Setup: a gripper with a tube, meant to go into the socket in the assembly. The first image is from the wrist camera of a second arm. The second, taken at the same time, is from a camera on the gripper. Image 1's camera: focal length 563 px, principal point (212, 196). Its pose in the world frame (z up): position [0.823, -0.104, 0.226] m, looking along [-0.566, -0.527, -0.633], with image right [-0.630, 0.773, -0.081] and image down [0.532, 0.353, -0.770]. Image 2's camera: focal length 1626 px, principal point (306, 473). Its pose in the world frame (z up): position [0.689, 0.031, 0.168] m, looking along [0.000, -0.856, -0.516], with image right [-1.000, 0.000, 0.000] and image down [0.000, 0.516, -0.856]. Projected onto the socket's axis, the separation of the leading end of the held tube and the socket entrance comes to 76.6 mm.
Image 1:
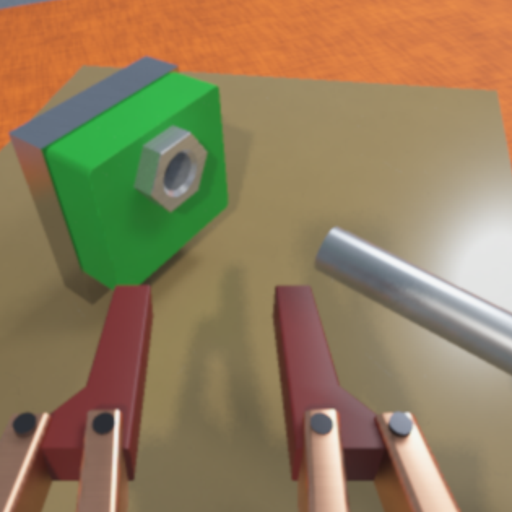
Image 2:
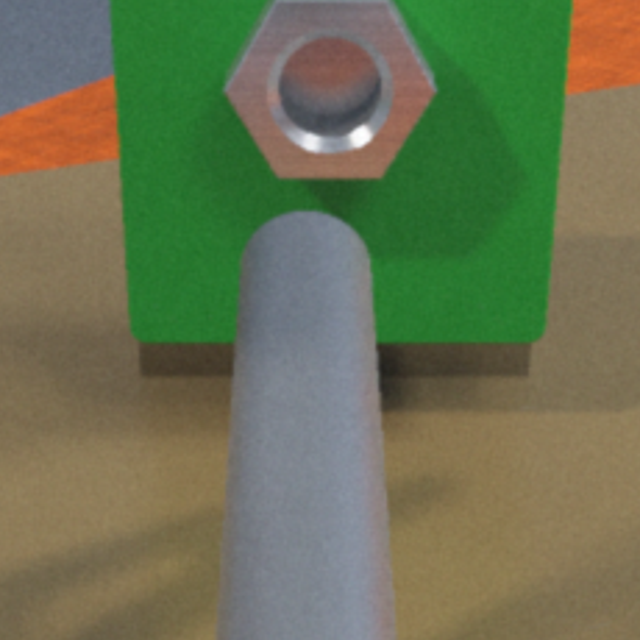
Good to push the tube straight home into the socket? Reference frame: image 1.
Not yet. Tilt the tube's rear end 3 degrees up in the image and 3 degrees closer to the camera, pivoting on its tip. Move the tube 3 mm up in the image and 3 mm farther from the camera. Then slide it straight in.
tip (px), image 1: (327, 248)
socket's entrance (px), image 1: (180, 173)
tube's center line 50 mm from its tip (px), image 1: (461, 317)
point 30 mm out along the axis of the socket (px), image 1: (234, 197)
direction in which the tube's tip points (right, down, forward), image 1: [-0.78, -0.41, 0.48]
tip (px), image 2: (305, 270)
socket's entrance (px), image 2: (330, 92)
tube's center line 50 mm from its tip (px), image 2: (305, 483)
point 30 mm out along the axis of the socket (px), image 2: (332, 150)
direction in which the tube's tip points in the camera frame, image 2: [0.00, -0.58, 0.82]
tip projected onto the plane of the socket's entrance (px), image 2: (305, 93)
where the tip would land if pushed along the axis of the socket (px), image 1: (174, 178)
